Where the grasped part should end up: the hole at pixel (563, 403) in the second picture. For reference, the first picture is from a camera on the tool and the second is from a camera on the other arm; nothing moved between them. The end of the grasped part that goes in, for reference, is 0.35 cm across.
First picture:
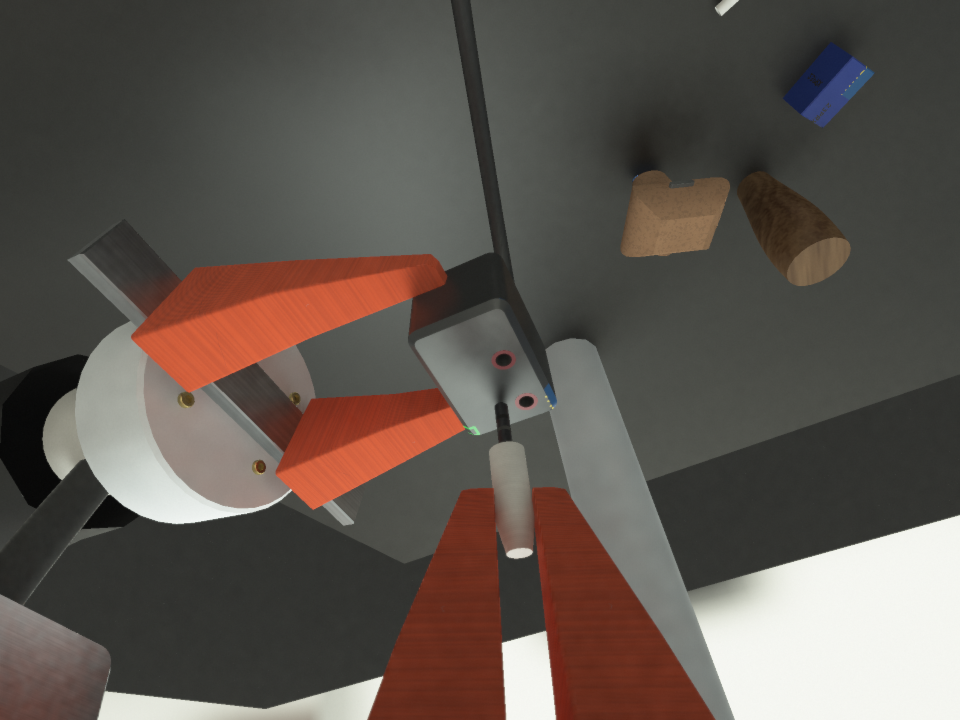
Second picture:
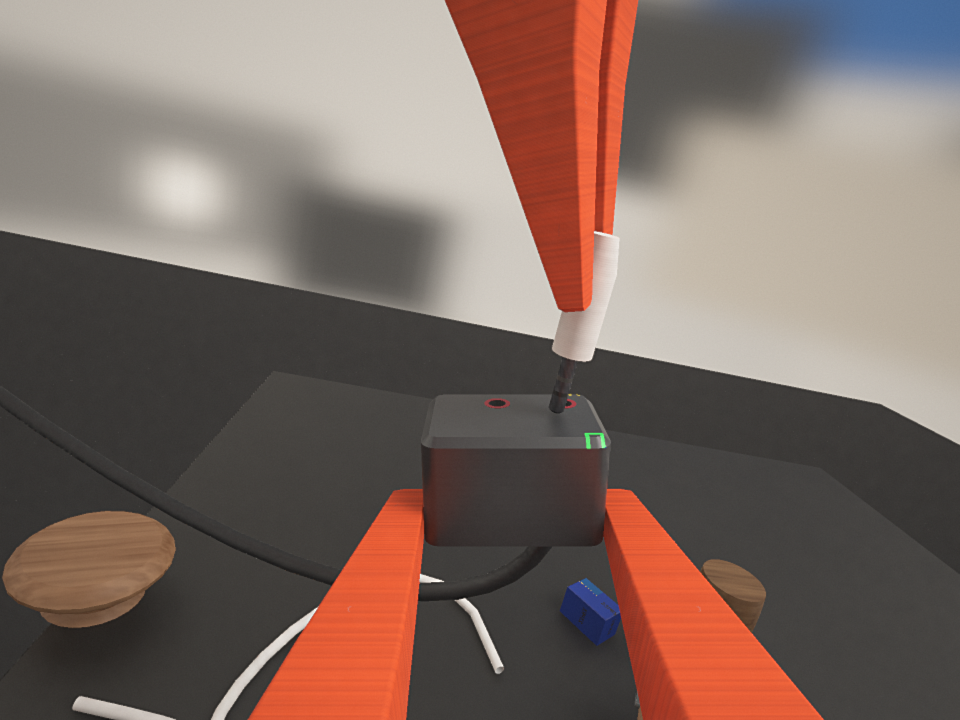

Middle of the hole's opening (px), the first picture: (526, 401)
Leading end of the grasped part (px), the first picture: (500, 404)
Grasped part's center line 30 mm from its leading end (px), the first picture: (514, 512)
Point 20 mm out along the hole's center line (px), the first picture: (535, 459)
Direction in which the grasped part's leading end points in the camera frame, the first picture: [-0.08, -0.76, 0.65]
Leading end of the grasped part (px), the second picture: (555, 410)
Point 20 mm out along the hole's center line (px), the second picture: (567, 320)
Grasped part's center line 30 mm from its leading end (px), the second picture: (592, 280)
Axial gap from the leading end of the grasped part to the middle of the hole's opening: 0.1 cm
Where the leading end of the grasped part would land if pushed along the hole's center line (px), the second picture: (555, 414)
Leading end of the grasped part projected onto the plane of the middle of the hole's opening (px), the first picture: (500, 402)
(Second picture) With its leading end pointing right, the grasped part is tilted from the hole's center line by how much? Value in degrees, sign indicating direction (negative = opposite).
-11.9
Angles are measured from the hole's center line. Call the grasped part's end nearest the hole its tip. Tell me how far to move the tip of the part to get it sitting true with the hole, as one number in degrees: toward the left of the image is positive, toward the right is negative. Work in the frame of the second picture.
-11.9°
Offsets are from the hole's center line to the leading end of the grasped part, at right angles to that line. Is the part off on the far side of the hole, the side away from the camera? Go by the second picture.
No
